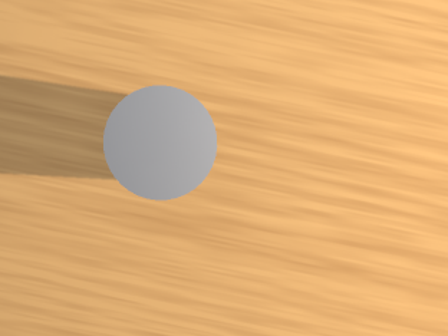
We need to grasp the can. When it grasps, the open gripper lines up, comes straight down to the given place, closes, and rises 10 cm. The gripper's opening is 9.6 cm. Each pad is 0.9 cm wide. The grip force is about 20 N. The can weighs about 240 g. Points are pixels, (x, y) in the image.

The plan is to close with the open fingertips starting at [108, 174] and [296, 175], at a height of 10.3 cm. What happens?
A finger catches its edge, and pushes it aside.
